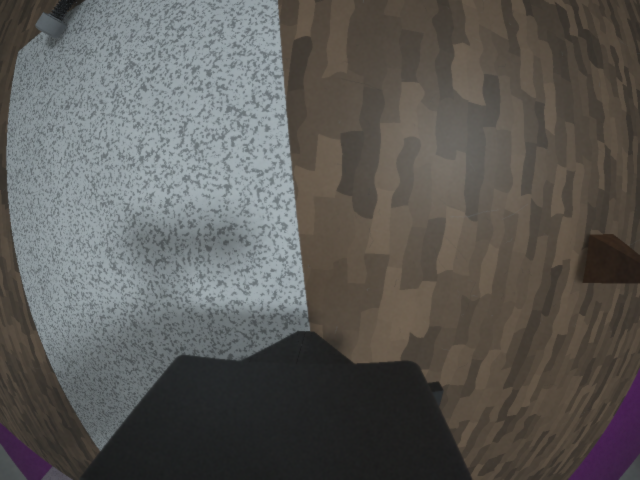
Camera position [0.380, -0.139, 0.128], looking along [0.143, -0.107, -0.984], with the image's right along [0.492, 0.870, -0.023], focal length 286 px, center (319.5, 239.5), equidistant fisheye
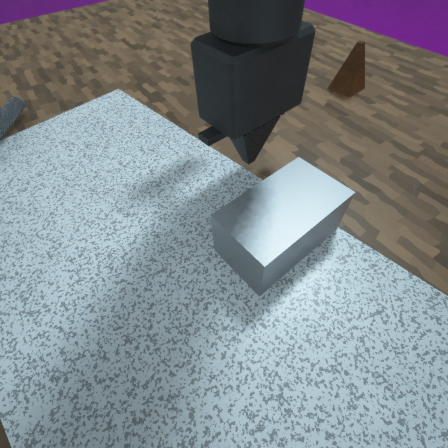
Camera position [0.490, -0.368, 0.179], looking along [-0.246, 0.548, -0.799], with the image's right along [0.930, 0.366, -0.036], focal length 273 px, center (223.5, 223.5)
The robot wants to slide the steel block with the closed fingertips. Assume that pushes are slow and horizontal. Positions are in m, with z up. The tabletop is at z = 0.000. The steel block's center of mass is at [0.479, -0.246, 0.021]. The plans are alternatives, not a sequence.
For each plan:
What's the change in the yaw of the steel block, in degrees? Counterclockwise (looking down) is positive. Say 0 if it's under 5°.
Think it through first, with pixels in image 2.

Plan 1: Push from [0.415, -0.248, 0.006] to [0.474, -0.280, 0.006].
Center of mass: [280, 223]
Path: [199, 214] to [256, 271]
Looking along the push, its line passes 0.033 m right of the center of mass.
Pushing on the right turns it counterclockwise.
Answer: 46

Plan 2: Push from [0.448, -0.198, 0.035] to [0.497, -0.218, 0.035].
Center of mass: [280, 223]
Path: [259, 157] to [317, 189]
Looking along the push, its line passes 0.033 m left of the center of mass.
Pushing on the left turns it clockwise.
Answer: -32

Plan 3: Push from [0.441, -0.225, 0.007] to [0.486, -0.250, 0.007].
Center of mass: [280, 223]
Path: [239, 201] to [285, 240]
The line of the push goes through the center of mass.
That leaves almost no lever to turn it.
Answer: 0

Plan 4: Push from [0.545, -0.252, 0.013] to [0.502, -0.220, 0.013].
Center of mass: [280, 223]
Path: [373, 263] to [315, 212]
Looking along the push, its line passes 0.034 m right of the center of mass.
Pushing on the right turns it counterclockwise.
Answer: 27

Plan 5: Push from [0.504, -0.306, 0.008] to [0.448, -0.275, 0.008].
Center of mass: [280, 223]
Path: [292, 320] to [224, 251]
Looking along the push, its line passes 0.040 m left of the center of mass.
Pushing on the left turns it clockwise.
Answer: -47

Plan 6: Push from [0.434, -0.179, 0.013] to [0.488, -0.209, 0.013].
Center of mass: [280, 223]
Path: [248, 160] to [301, 198]
Looking along the push, its line passes 0.037 m left of the center of mass.
Pushing on the left turns it clockwise.
Answer: -24
